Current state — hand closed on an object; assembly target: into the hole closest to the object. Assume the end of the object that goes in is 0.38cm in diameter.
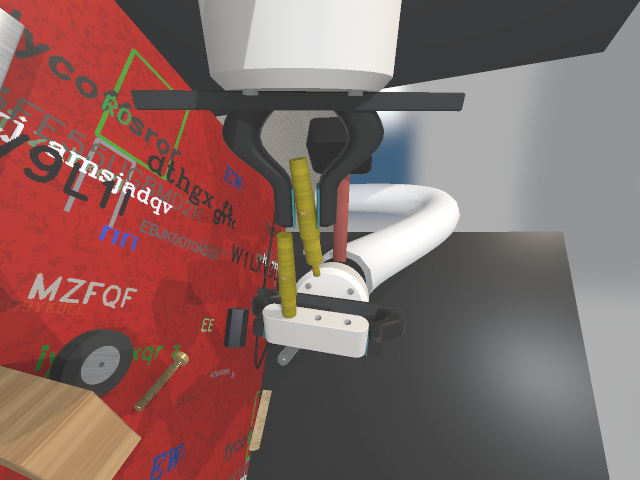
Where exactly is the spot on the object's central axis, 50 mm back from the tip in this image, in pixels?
(301, 181)
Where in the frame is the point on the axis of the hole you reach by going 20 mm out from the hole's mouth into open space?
(317, 289)
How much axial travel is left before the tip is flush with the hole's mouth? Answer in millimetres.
28.0 mm
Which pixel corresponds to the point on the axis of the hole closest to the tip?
(317, 277)
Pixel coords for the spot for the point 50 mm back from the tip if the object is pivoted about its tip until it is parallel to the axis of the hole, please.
(316, 180)
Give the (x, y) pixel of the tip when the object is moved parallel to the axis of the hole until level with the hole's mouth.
(316, 315)
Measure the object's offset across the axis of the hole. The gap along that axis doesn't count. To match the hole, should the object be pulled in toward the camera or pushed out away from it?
Pulled in
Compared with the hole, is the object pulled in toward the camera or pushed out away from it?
Pushed out
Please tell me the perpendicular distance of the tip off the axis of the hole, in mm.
1.8 mm
